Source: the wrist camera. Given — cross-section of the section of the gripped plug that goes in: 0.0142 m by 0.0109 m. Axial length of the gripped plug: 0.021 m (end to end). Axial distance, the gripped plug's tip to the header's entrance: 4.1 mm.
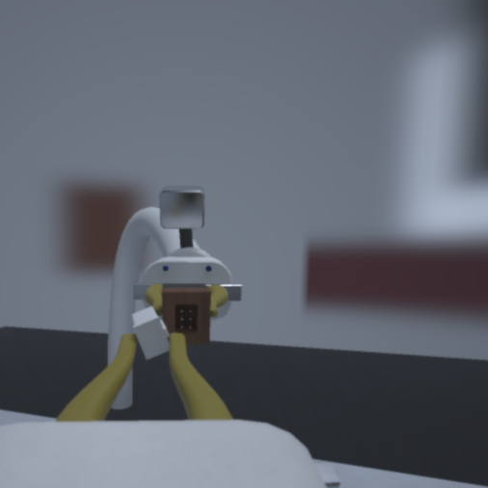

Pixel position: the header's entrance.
[186, 318]
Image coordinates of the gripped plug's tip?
[146, 323]
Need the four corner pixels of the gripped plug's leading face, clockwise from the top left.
[131, 314], [152, 305], [162, 331], [141, 340]
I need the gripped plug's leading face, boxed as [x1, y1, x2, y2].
[131, 305, 162, 340]
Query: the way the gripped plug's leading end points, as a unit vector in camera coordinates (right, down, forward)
[-0.20, -0.21, 0.96]
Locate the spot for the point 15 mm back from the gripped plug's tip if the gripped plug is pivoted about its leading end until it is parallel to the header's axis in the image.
[144, 332]
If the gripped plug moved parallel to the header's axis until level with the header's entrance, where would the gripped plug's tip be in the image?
[147, 320]
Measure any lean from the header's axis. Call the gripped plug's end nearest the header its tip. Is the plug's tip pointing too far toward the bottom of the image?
No
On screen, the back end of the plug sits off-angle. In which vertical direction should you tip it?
Up
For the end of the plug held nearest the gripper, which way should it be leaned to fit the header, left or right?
left
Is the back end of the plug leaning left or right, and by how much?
Right, 10°
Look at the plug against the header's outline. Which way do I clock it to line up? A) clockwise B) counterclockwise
A
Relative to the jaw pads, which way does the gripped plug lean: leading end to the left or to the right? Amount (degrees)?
Left, 10°
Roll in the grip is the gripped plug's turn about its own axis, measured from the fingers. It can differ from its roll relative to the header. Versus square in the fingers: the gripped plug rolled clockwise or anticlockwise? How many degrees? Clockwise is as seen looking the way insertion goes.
Anticlockwise, 20°
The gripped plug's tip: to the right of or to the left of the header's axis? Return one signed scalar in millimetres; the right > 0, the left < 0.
-19.3
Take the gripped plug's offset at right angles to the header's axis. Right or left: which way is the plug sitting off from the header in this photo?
left
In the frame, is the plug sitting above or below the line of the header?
Below
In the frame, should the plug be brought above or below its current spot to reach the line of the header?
Above
